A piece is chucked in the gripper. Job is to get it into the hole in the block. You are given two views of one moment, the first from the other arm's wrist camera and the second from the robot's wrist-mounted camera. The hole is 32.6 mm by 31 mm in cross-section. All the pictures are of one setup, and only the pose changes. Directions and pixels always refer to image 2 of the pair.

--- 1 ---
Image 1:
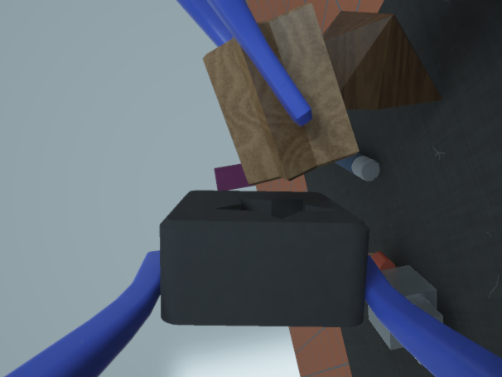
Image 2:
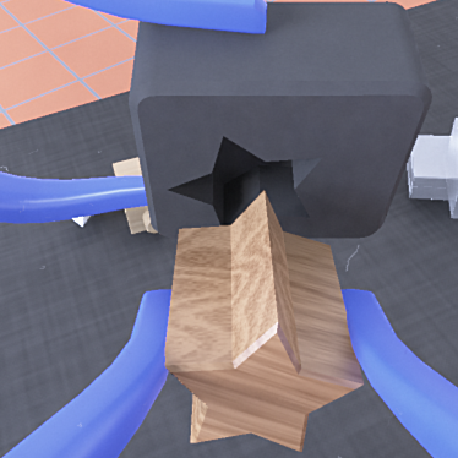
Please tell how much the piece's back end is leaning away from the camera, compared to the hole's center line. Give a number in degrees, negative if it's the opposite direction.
-21

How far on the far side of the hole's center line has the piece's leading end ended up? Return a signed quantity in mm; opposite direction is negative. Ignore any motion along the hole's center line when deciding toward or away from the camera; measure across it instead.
8.2
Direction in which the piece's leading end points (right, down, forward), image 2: [0.01, -0.56, 0.83]

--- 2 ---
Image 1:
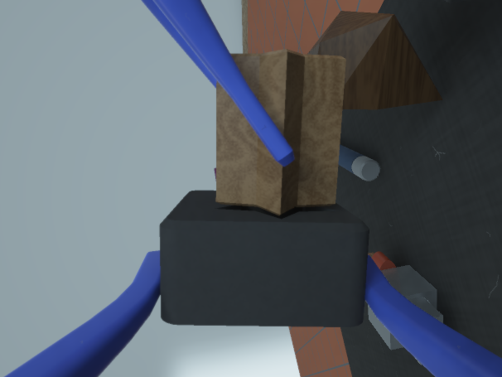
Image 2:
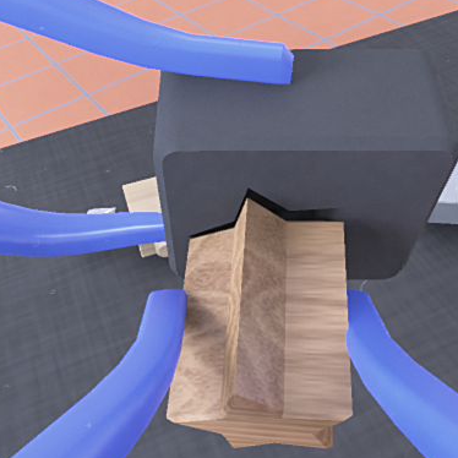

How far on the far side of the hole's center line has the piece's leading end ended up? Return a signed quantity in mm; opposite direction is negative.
-0.3
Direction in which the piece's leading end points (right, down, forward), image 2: [0.08, -0.82, 0.57]

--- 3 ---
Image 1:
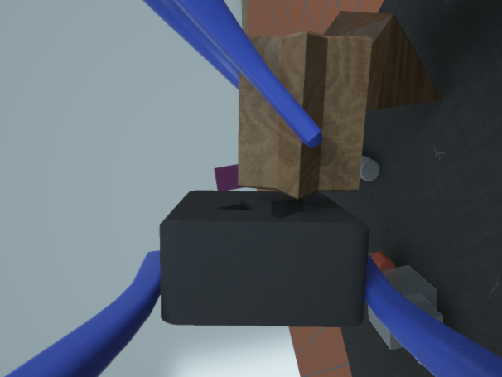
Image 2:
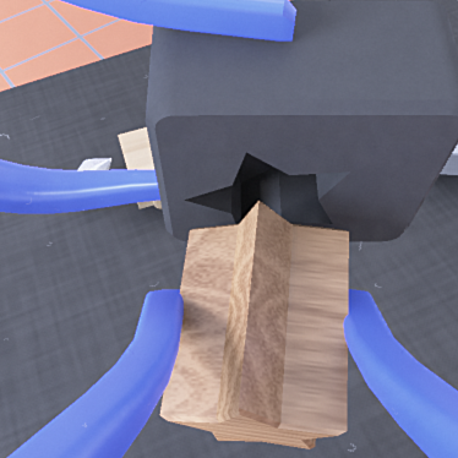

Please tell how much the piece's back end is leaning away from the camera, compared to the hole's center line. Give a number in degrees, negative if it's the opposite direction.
-1

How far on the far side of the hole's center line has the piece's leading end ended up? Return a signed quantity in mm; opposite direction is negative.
5.9
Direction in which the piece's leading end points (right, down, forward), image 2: [0.11, -0.87, 0.49]

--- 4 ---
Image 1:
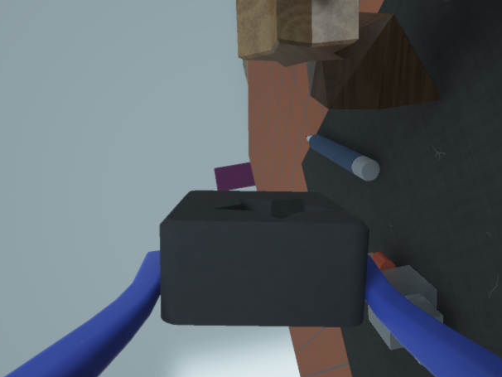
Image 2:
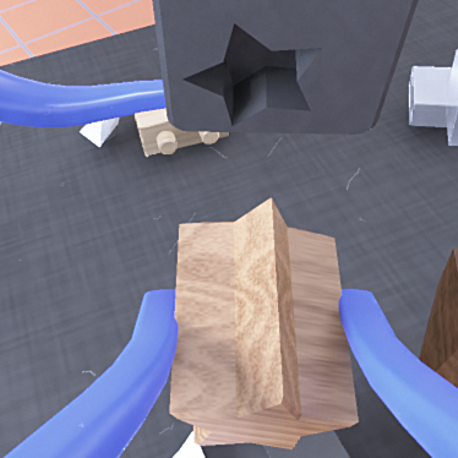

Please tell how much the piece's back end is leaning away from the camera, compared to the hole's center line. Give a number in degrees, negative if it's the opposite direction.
-3

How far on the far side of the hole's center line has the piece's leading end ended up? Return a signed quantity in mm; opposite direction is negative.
5.4
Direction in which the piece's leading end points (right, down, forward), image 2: [0.00, -0.82, 0.57]
